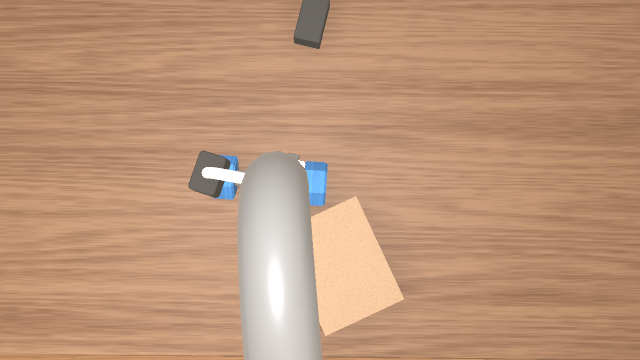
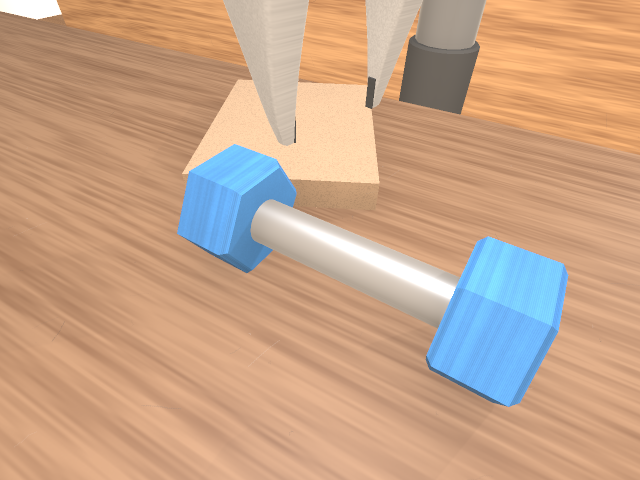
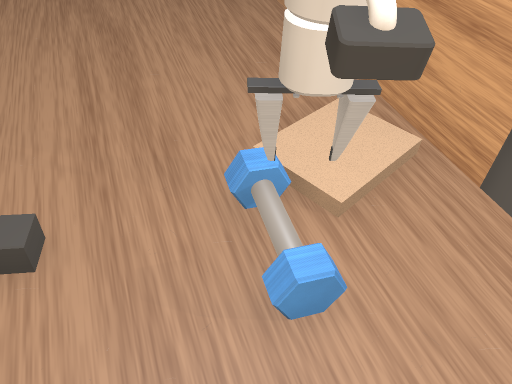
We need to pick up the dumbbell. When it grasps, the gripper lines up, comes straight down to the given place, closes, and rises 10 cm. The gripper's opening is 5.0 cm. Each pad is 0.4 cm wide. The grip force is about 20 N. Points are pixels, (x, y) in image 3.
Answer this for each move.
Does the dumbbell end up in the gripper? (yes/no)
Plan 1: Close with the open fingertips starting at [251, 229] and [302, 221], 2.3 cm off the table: yes
